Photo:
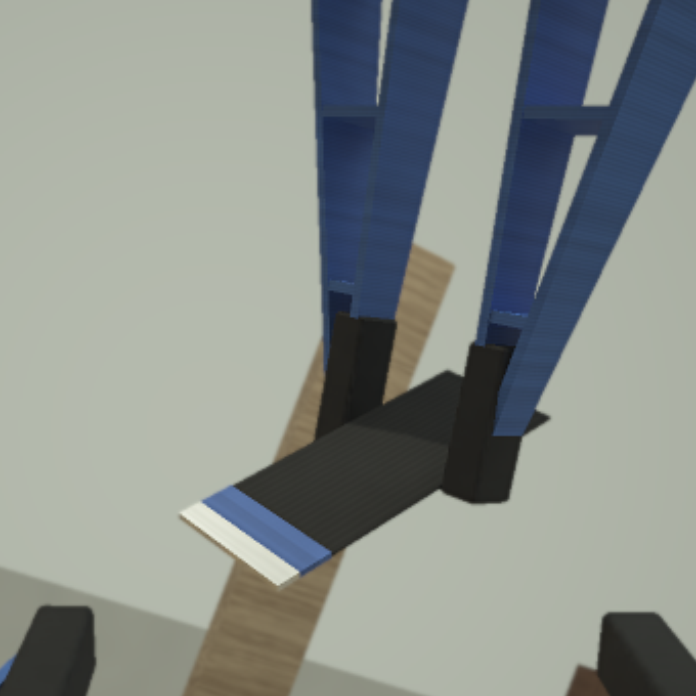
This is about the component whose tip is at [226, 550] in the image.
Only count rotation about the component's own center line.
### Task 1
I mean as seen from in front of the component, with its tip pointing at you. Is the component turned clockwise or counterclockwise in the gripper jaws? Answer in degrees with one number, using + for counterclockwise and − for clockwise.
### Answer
-11
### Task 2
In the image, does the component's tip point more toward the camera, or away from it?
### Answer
Toward
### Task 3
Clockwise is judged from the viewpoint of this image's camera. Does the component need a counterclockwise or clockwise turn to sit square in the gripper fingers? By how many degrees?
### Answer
Counterclockwise, 11 degrees
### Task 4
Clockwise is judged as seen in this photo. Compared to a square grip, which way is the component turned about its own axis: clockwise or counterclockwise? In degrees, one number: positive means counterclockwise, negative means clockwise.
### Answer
-11
